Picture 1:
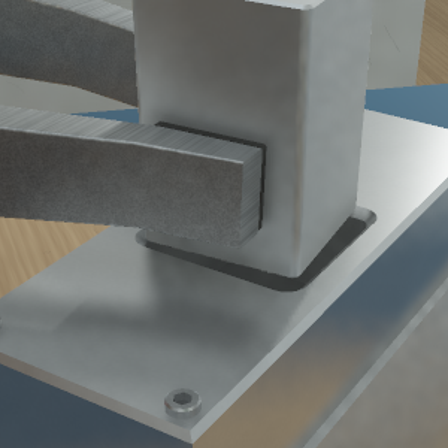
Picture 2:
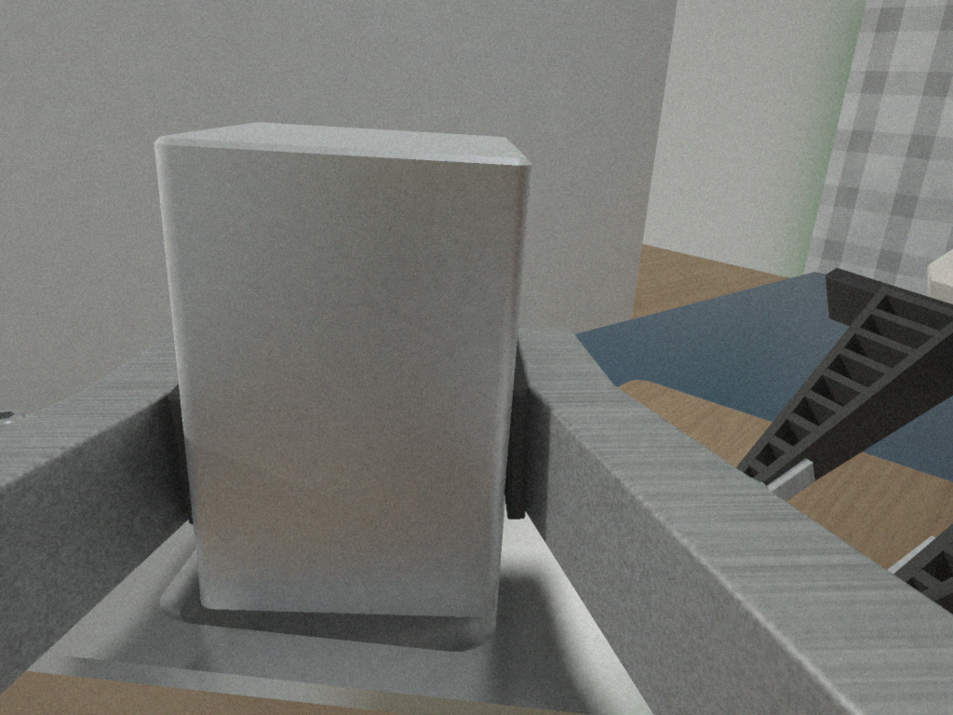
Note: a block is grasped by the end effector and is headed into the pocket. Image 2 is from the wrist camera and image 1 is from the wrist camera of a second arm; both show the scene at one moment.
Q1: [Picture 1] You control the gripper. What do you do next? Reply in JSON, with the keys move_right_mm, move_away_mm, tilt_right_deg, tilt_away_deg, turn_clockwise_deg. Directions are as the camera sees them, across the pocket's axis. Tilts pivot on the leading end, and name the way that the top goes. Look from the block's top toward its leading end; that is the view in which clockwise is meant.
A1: {"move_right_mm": 1.0, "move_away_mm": 0.7, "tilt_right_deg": 0, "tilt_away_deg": 0, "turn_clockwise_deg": 6}
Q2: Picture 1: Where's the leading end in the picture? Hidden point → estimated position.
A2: (254, 223)
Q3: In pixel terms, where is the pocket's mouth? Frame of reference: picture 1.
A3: (258, 226)
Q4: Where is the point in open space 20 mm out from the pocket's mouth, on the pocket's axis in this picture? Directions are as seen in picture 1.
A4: (260, 137)
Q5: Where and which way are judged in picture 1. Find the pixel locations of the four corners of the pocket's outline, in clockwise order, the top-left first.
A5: (139, 239), (232, 174), (372, 214), (291, 289)
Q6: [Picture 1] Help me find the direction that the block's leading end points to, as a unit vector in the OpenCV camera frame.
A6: [-0.03, 0.81, 0.59]
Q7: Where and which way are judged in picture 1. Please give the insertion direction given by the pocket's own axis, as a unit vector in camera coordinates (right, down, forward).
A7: [-0.03, 0.81, 0.59]
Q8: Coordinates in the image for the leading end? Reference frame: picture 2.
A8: (366, 529)
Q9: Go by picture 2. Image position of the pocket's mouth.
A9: (358, 532)
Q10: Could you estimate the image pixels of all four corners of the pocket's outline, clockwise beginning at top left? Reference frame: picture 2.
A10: (277, 458), (494, 478), (476, 641), (169, 608)
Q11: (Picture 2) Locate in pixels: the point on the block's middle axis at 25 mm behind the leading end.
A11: (366, 360)
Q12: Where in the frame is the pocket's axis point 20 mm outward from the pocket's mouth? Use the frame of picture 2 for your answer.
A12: (358, 402)
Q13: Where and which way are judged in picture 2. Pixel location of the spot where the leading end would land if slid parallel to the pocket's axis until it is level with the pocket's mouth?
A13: (366, 535)
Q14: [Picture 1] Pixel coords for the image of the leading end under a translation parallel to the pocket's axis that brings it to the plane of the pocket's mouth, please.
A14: (254, 228)
